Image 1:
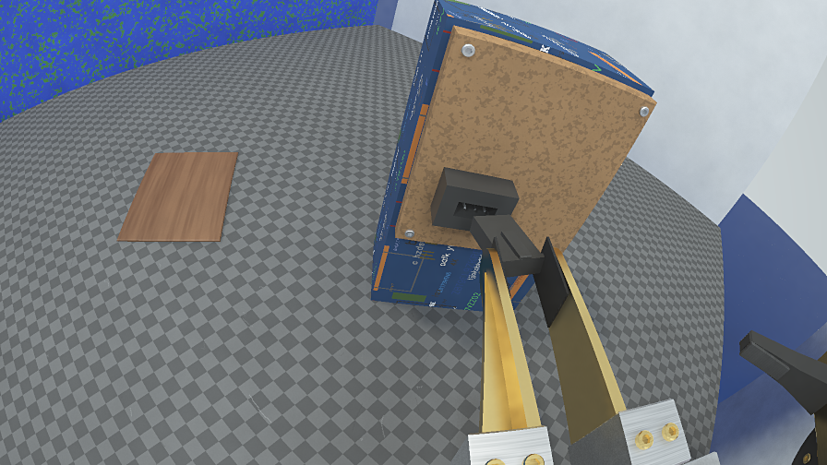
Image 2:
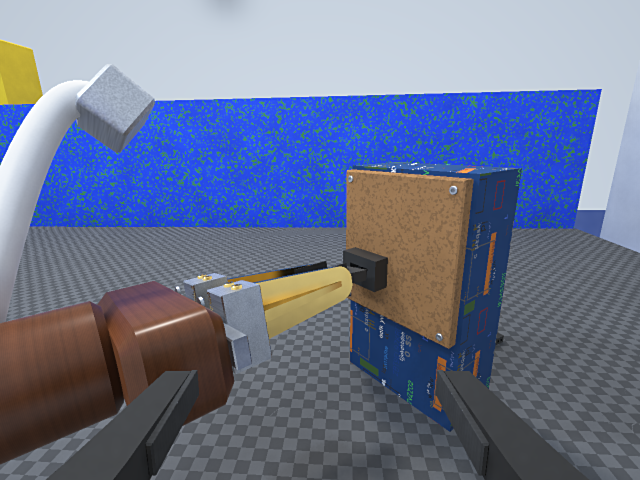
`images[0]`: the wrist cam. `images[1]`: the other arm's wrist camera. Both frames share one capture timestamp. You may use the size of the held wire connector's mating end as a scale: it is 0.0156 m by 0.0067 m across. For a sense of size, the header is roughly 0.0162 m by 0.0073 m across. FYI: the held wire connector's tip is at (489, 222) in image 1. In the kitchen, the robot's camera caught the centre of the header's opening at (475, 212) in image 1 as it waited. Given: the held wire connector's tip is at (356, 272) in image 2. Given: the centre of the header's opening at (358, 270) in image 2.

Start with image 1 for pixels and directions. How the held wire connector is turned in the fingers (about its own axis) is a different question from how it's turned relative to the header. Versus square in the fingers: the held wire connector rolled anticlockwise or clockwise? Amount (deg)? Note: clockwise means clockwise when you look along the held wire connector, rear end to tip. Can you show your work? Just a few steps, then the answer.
Across its tip, its midline runs from (471, 223) to (507, 221)
Square in the fingers, that would run from (470, 225) to (507, 219)
So it's rolled about 6° clockwise
=> Clockwise, 6°
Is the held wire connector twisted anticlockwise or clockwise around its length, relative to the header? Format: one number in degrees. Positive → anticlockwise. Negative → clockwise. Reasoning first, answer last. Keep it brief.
Across its tip, its midline runs from (471, 223) to (507, 221)
Matched to the header, that would run from (471, 221) to (506, 222)
So it's rolled about 5° anticlockwise
=> 5
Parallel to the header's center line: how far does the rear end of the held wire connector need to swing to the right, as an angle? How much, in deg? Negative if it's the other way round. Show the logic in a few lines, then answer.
Tip at (489, 222)
20 mm back along its center line: (513, 255)
If it were straight, that would be at (499, 262)
The difference has a component of 15.0 px to the right
At about 2.91 px/mm, that's 15.0 / 2.91 = 5.2 mm
Its rear end leans asin(5.2 / 20) = 15° that way, so its tip points to the left
=> -15
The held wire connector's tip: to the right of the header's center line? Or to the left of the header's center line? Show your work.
Tip at (489, 222), header at (475, 212)
Gap along the axis ≈ 6.2 mm
Pushed straight in, it lands at (486, 211)
Its miss has a component of 11.2 px to the right
Scale that way ≈ 2.56 px/mm
Offset = 11.2 / 2.56 = 4.4 mm
=> Right
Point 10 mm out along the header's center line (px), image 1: (479, 230)
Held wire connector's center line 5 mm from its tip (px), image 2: (351, 273)
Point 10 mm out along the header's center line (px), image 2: (346, 274)
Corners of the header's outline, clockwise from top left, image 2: (349, 262), (367, 268), (367, 279), (349, 272)
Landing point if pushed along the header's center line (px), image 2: (363, 270)
